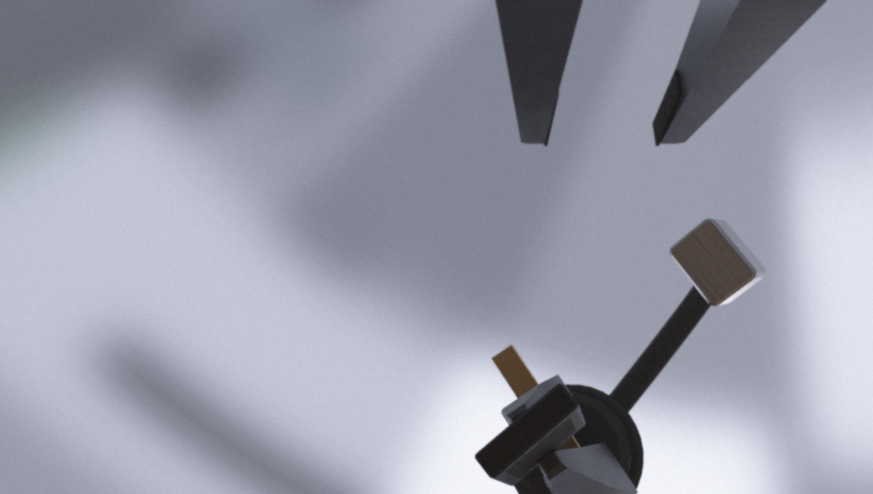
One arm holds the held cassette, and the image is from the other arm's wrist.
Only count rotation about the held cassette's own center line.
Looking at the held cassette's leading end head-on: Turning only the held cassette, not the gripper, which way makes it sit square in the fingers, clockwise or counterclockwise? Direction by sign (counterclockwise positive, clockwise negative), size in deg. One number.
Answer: -7
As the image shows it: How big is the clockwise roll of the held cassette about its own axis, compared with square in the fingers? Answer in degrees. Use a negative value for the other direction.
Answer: -7
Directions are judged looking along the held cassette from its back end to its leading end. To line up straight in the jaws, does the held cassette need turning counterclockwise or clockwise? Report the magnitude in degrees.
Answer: counterclockwise, 7°
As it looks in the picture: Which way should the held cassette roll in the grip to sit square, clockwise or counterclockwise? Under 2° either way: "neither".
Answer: clockwise
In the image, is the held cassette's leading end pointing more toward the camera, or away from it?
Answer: toward
